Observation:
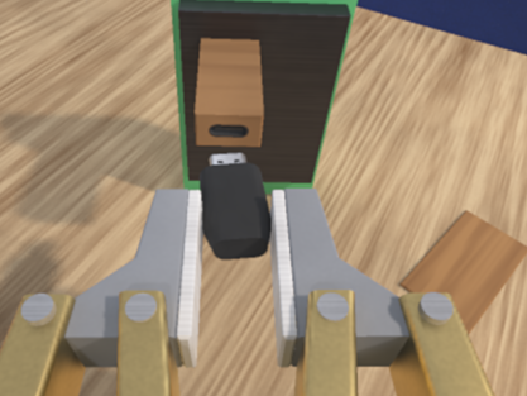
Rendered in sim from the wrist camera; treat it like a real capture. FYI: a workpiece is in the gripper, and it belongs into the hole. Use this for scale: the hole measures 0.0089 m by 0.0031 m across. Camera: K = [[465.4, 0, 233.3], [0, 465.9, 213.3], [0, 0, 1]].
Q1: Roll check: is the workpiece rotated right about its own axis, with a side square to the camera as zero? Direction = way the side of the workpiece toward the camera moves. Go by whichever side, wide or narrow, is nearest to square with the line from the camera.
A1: Yes

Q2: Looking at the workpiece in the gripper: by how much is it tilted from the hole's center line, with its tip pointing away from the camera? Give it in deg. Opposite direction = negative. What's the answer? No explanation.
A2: 10.6

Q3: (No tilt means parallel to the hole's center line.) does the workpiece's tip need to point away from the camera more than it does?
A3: no

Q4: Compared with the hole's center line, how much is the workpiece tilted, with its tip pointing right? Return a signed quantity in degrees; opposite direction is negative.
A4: -5.1
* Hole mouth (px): [228, 131]
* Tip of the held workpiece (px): [227, 158]
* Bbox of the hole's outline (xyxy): [210, 125, 246, 136]
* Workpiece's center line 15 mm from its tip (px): [233, 198]
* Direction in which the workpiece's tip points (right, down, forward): [-0.09, -0.64, 0.77]
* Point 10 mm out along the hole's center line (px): [228, 159]
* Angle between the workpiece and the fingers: 11.7°
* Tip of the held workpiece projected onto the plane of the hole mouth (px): [227, 131]
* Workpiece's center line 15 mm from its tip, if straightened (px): [226, 207]
